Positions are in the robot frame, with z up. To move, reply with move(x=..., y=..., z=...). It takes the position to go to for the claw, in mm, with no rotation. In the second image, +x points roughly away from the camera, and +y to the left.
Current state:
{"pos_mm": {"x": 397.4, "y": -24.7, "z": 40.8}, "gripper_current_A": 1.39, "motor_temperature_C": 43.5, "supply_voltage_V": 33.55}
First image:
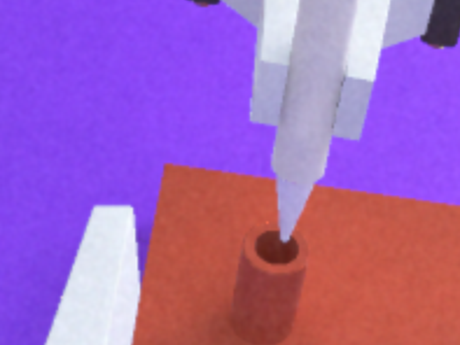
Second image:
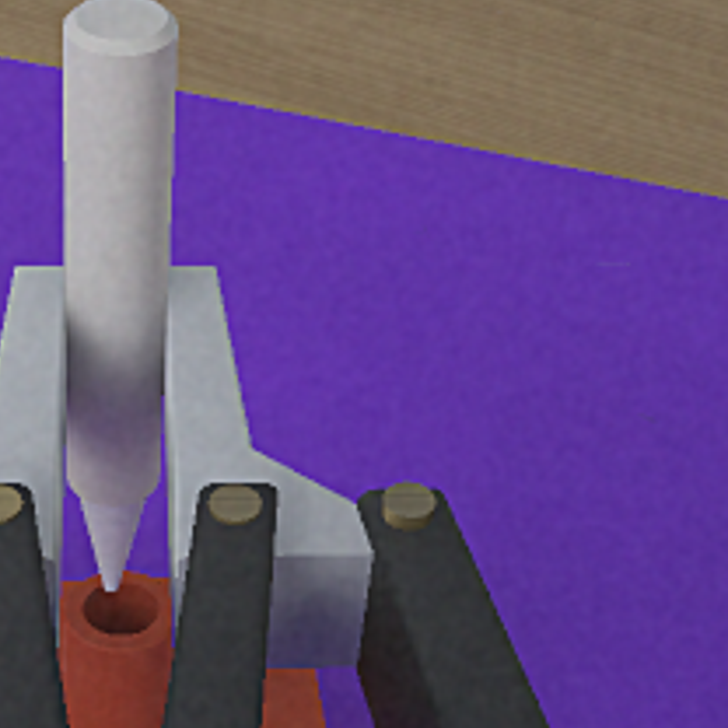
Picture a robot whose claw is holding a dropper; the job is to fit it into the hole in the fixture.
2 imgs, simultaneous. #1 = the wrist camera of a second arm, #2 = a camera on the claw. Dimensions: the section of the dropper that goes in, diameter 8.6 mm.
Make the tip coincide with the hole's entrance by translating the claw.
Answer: move(x=397.1, y=-25.8, z=37.3)
